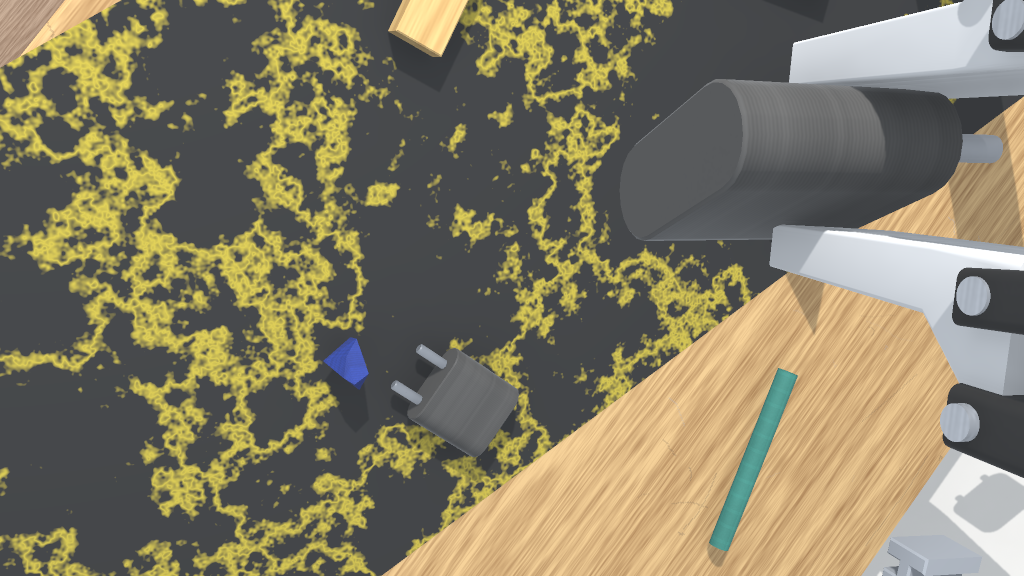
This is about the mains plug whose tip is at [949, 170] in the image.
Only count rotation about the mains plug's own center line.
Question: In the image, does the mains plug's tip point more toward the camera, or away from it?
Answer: Away

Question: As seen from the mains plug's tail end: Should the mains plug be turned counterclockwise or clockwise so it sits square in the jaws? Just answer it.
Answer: Clockwise

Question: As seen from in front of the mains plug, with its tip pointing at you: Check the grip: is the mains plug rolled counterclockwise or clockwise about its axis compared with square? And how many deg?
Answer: Clockwise, 22 deg
